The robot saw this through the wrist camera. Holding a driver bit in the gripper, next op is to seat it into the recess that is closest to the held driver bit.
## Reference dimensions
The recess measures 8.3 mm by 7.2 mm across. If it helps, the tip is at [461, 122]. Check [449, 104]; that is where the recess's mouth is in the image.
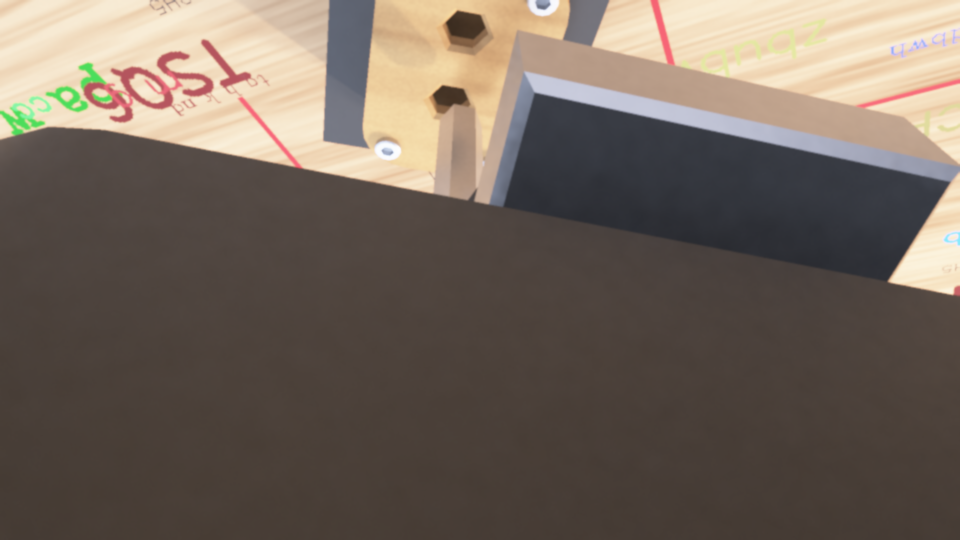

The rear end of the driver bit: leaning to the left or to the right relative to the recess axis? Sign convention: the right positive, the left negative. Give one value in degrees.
1
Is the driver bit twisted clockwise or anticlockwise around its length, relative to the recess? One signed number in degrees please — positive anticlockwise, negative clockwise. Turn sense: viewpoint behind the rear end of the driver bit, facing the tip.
-1
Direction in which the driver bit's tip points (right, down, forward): [-0.01, -0.56, 0.83]
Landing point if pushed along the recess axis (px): [462, 96]
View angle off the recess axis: 41°
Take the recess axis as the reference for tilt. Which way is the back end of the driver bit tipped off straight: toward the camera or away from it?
The back end is tipped toward the camera.
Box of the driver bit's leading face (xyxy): [443, 106, 478, 138]
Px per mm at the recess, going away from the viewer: 4.0
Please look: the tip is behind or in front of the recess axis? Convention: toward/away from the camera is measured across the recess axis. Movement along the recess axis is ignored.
In front
